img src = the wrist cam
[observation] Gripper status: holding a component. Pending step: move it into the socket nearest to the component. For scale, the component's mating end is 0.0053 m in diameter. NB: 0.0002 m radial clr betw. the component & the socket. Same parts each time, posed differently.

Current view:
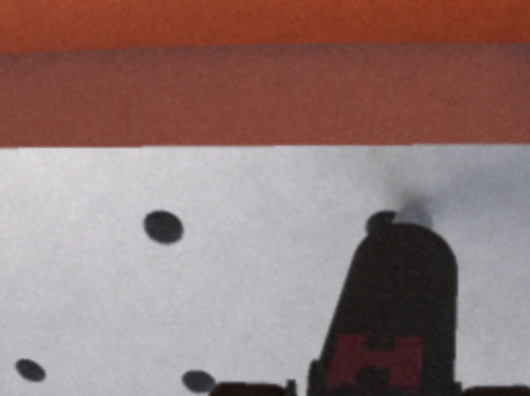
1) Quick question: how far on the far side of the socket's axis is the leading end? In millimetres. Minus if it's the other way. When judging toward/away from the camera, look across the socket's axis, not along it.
-2.2
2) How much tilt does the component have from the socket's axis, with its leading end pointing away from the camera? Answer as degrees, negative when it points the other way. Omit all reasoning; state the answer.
12
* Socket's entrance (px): (387, 228)

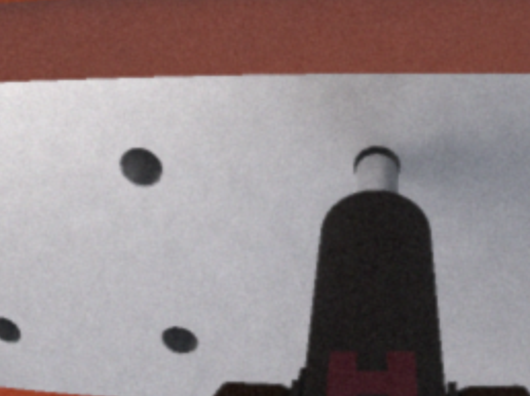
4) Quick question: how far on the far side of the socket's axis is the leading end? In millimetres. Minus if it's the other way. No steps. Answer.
0.0
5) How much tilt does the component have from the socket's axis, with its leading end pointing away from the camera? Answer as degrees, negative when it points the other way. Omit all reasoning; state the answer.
0
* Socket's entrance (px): (377, 166)

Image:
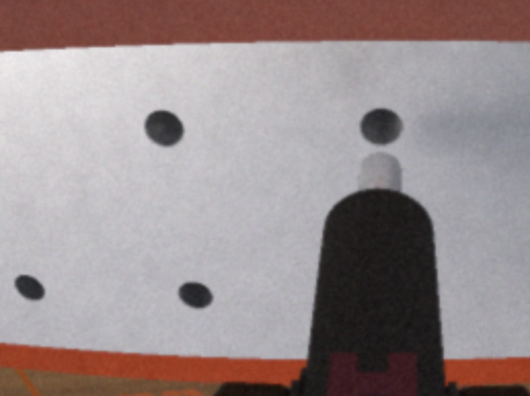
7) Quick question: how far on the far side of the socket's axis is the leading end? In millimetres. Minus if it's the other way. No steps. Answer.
-0.1
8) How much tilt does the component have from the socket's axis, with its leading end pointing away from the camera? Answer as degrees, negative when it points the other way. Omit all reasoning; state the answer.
0
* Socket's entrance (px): (381, 127)

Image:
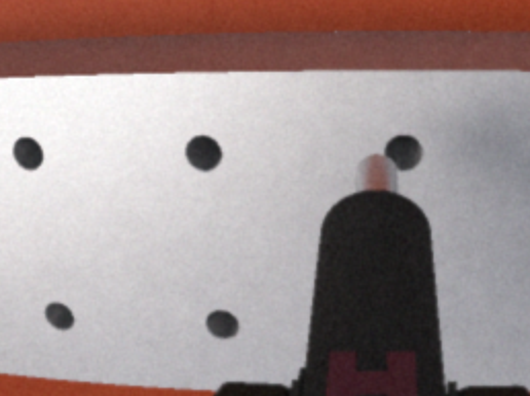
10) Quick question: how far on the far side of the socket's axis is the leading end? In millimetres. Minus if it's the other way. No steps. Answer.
-4.2
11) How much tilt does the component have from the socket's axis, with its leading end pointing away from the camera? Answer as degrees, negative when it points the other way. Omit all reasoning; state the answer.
-11
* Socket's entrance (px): (403, 153)

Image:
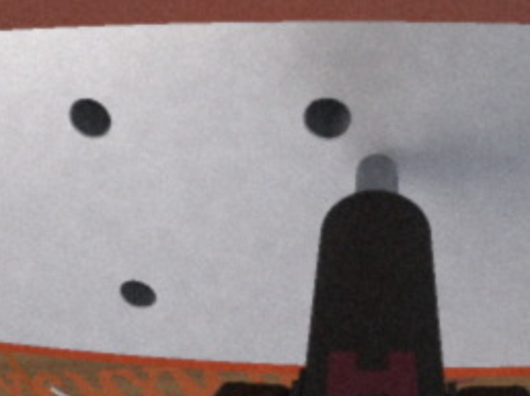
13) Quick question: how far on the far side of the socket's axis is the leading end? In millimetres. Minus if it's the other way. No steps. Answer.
6.6
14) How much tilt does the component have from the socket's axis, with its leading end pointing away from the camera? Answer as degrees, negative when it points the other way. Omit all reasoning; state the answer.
4
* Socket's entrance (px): (327, 119)

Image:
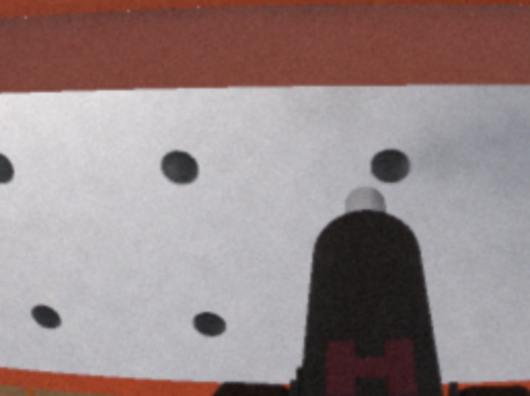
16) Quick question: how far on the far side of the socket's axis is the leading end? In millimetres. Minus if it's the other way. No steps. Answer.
-1.4
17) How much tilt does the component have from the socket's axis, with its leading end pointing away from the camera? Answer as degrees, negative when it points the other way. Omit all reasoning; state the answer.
8
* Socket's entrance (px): (390, 167)
